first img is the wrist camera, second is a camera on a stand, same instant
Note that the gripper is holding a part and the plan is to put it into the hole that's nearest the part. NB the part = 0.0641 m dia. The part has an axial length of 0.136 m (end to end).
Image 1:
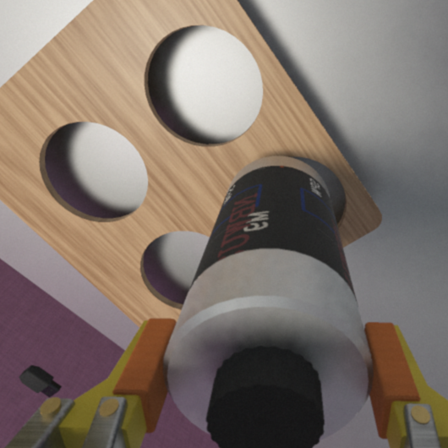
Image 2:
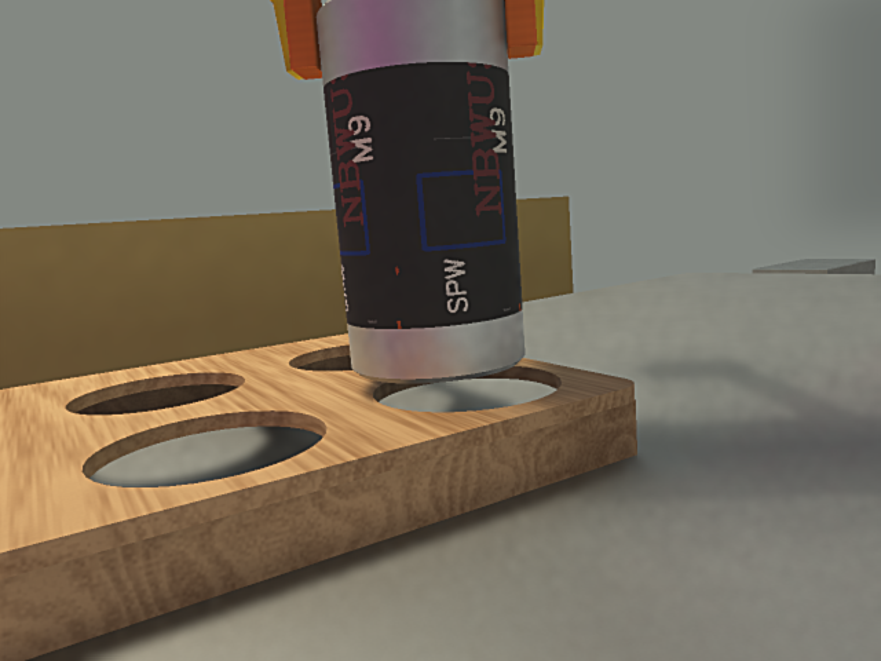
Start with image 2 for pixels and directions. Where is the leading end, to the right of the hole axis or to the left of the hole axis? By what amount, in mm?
9.6 mm left

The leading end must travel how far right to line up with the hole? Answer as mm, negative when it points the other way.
9.6

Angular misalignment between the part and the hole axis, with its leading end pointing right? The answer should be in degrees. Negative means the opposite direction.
0.0

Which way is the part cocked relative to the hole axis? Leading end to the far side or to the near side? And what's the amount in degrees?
0.5° to the far side

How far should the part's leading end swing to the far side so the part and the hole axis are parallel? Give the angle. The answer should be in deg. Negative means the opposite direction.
-0.5

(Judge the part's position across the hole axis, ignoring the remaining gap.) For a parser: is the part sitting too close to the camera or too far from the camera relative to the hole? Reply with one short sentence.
It is too far from the camera.

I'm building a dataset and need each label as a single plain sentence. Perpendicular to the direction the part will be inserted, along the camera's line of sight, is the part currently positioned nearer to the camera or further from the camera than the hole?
It is positioned further from the camera.
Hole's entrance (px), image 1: (293, 206)
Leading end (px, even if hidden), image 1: (278, 203)
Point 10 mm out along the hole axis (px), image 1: (294, 213)
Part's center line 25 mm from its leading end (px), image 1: (277, 223)
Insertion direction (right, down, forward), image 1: [0.02, -0.37, 0.93]
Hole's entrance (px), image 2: (466, 385)
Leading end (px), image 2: (438, 363)
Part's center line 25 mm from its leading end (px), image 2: (433, 296)
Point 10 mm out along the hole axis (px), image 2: (464, 358)
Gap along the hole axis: 7.7 mm
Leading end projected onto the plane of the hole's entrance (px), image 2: (440, 383)
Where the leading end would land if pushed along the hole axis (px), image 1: (278, 198)
